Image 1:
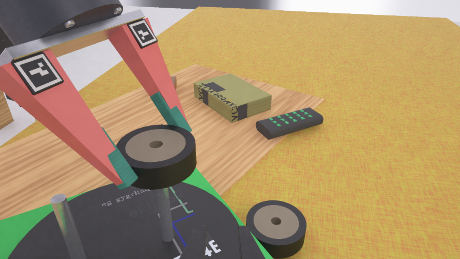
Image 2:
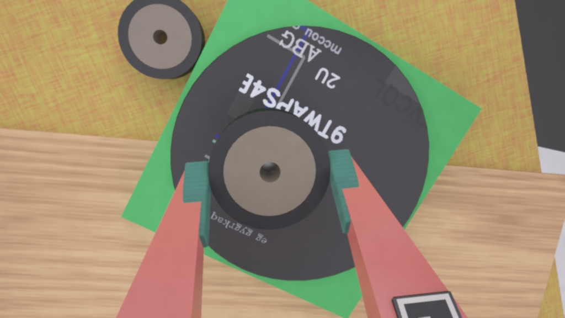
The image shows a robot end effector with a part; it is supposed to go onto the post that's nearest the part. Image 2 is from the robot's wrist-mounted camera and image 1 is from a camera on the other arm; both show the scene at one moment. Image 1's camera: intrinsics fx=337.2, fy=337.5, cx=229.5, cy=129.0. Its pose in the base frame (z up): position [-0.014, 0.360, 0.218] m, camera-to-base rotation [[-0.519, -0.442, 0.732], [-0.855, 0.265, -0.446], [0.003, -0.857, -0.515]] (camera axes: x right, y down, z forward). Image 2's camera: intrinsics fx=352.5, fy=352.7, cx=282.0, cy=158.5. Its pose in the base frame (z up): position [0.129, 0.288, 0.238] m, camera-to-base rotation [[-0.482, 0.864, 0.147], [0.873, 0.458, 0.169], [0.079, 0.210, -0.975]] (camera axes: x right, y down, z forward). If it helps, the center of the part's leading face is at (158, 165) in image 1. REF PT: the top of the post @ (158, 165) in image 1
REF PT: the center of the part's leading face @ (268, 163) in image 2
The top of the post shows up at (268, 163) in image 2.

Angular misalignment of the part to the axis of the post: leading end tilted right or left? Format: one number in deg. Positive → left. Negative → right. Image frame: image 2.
0
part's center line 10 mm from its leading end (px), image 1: (157, 152)
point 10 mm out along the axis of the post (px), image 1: (157, 152)
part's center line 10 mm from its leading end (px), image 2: (269, 168)
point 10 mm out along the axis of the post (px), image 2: (269, 168)
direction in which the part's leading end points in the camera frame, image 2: [-0.08, -0.21, 0.97]
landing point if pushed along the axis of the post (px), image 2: (268, 163)
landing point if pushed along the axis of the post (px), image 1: (158, 165)
